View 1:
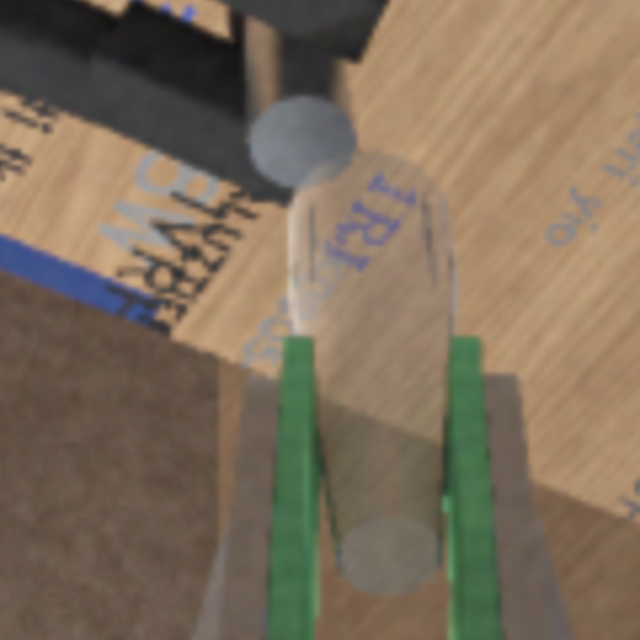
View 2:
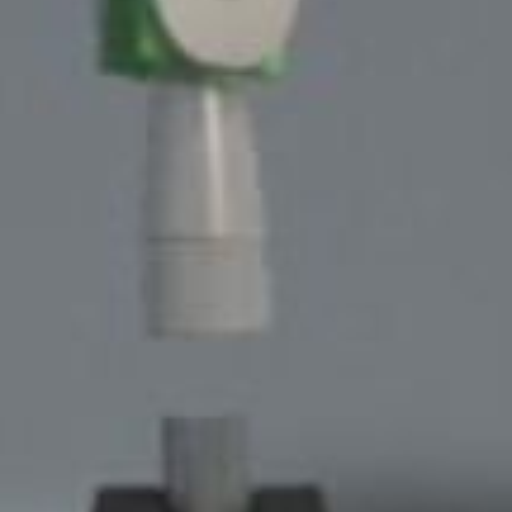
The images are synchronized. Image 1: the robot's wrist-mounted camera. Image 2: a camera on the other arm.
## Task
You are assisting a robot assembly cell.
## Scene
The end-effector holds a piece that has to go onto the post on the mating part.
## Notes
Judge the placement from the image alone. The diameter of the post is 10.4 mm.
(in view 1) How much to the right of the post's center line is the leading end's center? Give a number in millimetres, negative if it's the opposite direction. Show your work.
Leading end at (369,218), post at (303,143)
Gap along the axis ≈ 9.3 mm
Pushed straight on, it lands at (362,165)
Its miss has a component of 55.7 px to the right
Scale that way ≈ 10.32 px/mm
Offset = 55.7 / 10.32 = 5.4 mm
Answer: 5.4
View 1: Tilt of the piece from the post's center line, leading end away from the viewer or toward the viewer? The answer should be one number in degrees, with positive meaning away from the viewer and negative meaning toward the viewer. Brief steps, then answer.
If it were straight, the piece would be seen about 34° from end-on
It's seen about 33° from end-on
Its back end leans 34 - 33 = 1° toward the viewer, so its leading end points away from the viewer
Answer: 1
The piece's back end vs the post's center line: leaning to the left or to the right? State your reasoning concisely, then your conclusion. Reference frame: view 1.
Leading end at (369,218)
30 mm back along its center line: (381,424)
If it were straight, that would be at (398,429)
The difference has a component of 15.9 px to the left
At about 12.58 px/mm, that's 15.9 / 12.58 = 1.3 mm
Its back end leans asin(1.3 / 30) = 2° that way, so its leading end points to the right
Answer: Left
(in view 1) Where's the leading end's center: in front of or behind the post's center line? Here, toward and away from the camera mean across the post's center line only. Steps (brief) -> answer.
View 1: leading end at (369,218), post at (303,143)
View 2: leading end at (205,333), post at (204,413)
Let g be the gap along the axis, d the offset away from view 1's camera, and s the offset to the right in view 1
s ≈ 5.4 mm
In view 1 it looks 7.6 mm out along the axis: 0.53 g + 0.85 d - 0.03 s = 7.6
In view 2 it looks 9.5 mm out along the axis: 1.0 g + 0.01 d + 0.02 s = 9.5
Solving: g = 9.4 mm, d = 3.3 mm
Answer: Behind
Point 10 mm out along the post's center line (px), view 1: (308,200)
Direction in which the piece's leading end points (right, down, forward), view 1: [-0.09, -0.54, 0.84]
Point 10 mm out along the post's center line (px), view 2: (202,326)
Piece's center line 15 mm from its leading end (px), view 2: (201,206)
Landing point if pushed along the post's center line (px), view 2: (208,411)
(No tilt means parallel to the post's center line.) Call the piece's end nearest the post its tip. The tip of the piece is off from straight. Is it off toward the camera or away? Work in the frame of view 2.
away
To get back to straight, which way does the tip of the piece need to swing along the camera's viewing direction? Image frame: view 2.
Toward the camera
